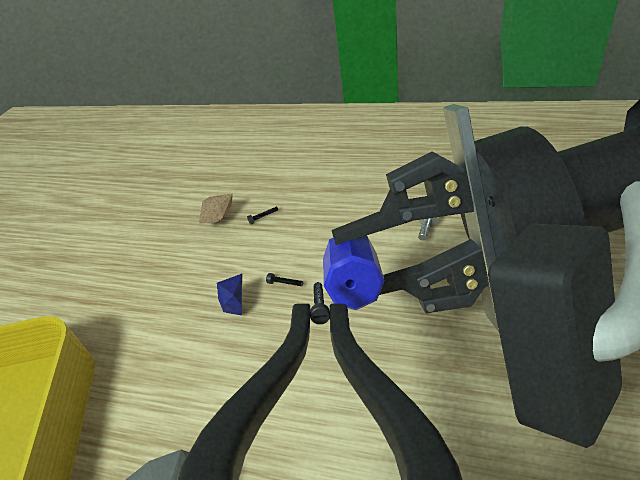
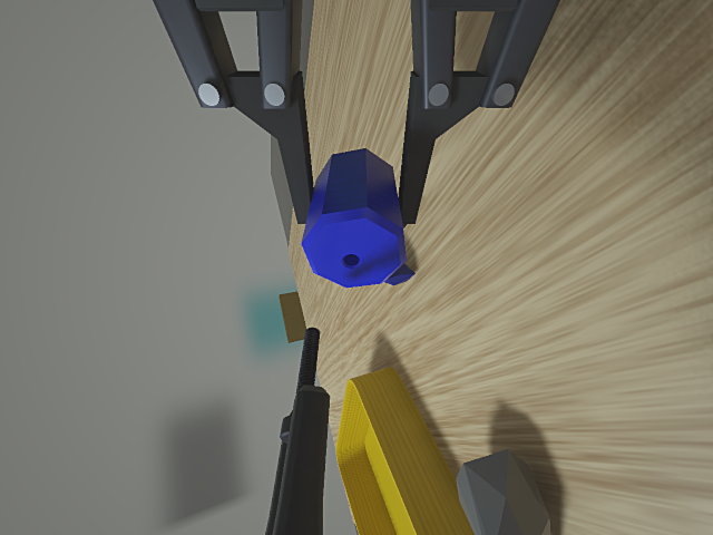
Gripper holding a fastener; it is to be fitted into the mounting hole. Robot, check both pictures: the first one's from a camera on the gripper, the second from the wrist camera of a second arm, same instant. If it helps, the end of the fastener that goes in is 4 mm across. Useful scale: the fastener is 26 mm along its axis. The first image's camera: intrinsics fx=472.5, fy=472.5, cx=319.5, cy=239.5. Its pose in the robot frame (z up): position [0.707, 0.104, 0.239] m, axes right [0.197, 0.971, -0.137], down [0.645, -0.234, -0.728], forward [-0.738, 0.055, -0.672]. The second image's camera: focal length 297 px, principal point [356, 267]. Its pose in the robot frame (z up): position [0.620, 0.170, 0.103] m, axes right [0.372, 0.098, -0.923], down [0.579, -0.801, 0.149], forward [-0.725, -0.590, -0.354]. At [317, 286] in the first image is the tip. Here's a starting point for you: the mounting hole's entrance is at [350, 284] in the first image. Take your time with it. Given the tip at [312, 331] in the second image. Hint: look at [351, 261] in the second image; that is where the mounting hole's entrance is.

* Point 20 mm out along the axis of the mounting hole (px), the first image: [353, 305]
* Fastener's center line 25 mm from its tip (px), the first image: [320, 315]
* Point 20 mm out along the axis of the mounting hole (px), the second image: [349, 324]
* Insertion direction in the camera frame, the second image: [0.01, -0.70, 0.72]
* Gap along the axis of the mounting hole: 13 mm
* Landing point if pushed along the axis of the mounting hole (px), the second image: [318, 292]
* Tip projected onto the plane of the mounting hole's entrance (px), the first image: [318, 272]

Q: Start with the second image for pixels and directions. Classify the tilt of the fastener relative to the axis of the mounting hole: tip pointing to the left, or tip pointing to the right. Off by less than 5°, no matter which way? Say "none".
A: none

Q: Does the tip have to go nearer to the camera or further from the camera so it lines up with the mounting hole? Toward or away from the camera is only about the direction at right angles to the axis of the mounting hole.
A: Nearer

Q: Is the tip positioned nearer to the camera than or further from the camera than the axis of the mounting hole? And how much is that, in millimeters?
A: Further, 14 mm

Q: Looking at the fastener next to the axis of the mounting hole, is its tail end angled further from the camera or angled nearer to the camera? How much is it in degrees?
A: Nearer, 2.1°

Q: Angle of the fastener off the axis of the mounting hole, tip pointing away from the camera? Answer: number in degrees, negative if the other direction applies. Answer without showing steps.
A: 2.1
